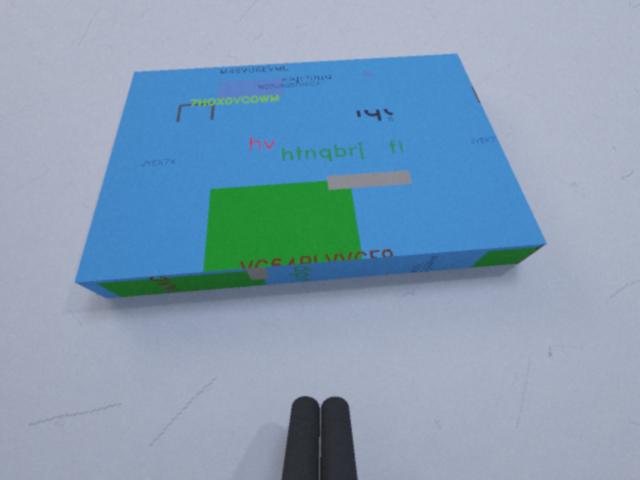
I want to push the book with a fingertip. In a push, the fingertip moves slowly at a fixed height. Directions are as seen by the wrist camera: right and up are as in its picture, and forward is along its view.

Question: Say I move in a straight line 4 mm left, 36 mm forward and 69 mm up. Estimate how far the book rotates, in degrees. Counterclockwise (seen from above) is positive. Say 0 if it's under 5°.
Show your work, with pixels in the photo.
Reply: The push goes from [320, 415] to [310, 208].
In the photo, it goes mostly up.
The center of mass is at [307, 158]. Projected to the push's height, it's at [307, 150].
The push's line passes through the center of mass.
Pushing up, through the center of mass, slides it with almost no turn.
Answer: 0
